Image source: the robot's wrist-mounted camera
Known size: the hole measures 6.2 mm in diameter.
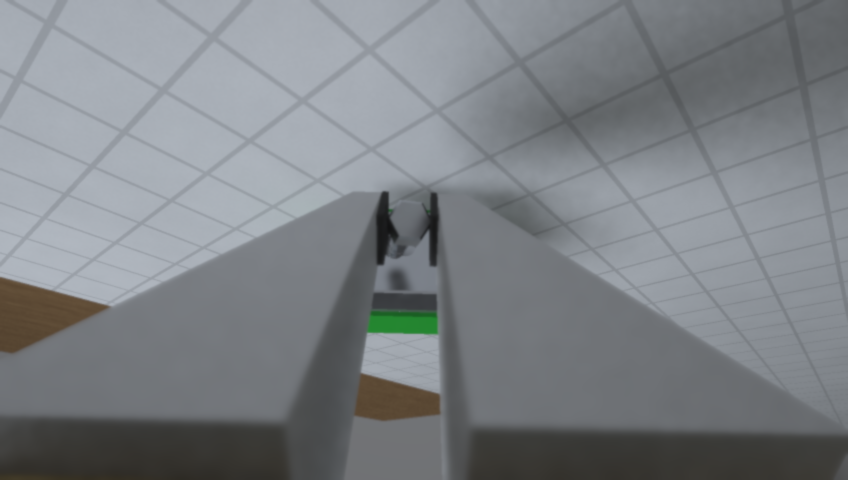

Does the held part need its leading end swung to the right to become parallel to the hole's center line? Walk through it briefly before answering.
Leading end at (394, 249)
20 mm back along its center line: (405, 229)
If it were straight, that would be at (391, 211)
The difference has a component of 13.0 px to the right
At about 4.1 px/mm, that's 13.0 / 4.1 = 3.2 mm
Its rear end leans asin(3.2 / 20) = 9° that way, so its leading end points to the left
=> Yes
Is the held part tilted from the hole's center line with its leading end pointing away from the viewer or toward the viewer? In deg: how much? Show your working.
Leading end at (394, 249)
20 mm back along its center line: (405, 229)
If it were straight, that would be at (391, 211)
The difference has a component of 16.9 px toward the viewer
At about 3.5 px/mm, that's 16.9 / 3.5 = 4.8 mm
Its rear end leans asin(4.8 / 20) = 14° that way, so its leading end points away from the viewer
=> Away, 14°
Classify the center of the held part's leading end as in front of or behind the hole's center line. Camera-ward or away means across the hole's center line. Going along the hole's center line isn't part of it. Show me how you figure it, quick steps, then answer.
Leading end at (394, 249), hole at (405, 247)
Gap along the axis ≈ 8.6 mm
Pushed straight in, it lands at (395, 262)
Its miss has a component of 15.0 px toward the viewer
Scale that way ≈ 2.96 px/mm
Offset = 15.0 / 2.96 = 5.1 mm
=> In front
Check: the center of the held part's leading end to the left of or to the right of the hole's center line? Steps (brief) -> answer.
Leading end at (394, 249), hole at (405, 247)
Gap along the axis ≈ 8.6 mm
Pushed straight in, it lands at (395, 262)
Its miss has a component of 11.1 px to the left
Scale that way ≈ 3.33 px/mm
Offset = 11.1 / 3.33 = 3.3 mm
=> Left
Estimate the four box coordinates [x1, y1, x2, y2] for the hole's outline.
[395, 238, 415, 256]
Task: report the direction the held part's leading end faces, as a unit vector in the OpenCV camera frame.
[-0.20, 0.26, 0.95]
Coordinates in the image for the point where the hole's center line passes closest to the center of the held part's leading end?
(405, 233)
